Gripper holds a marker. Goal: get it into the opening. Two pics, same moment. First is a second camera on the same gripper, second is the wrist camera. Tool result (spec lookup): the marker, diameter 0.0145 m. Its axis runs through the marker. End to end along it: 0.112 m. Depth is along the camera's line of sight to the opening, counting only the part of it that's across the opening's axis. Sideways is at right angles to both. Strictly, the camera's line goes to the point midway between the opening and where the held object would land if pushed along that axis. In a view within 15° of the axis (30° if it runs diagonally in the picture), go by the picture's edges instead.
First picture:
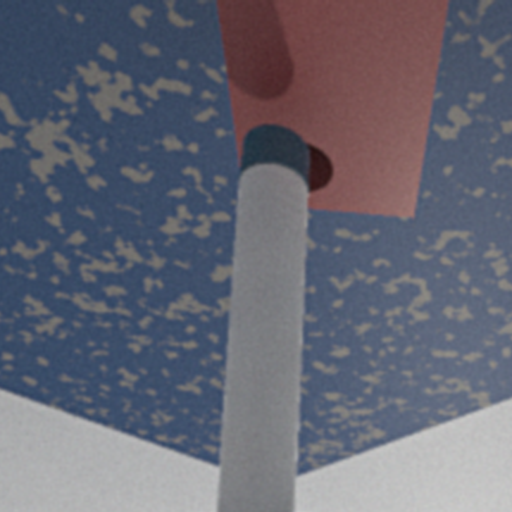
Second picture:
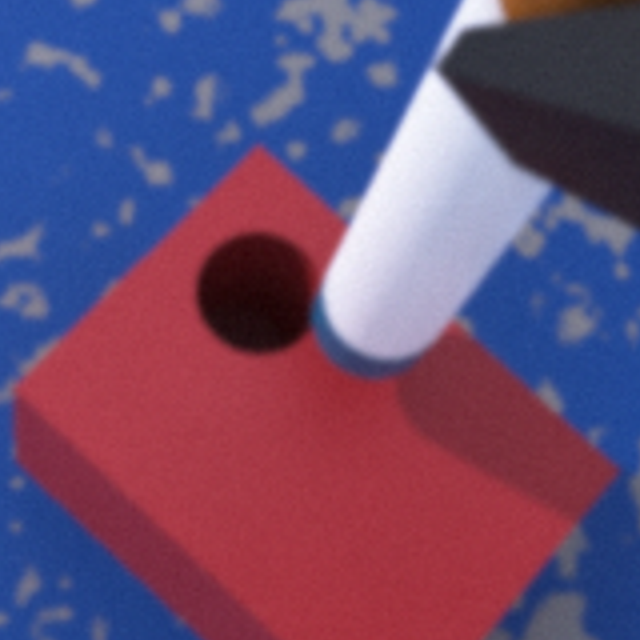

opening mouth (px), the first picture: [300, 168]
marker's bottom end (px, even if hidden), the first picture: [276, 147]
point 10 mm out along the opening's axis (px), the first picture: [299, 203]
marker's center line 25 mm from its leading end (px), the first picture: [270, 245]
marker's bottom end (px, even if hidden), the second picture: [371, 322]
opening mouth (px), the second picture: [259, 292]
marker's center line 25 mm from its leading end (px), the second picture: [409, 261]
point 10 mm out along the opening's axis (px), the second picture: [268, 269]
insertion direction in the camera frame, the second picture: [-0.18, 0.38, 0.91]
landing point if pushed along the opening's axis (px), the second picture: [361, 337]
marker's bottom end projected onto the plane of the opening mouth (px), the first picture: [277, 120]
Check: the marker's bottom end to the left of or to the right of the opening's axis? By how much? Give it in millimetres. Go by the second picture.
13.7 mm right
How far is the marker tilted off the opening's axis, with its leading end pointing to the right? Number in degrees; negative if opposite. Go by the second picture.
0.0
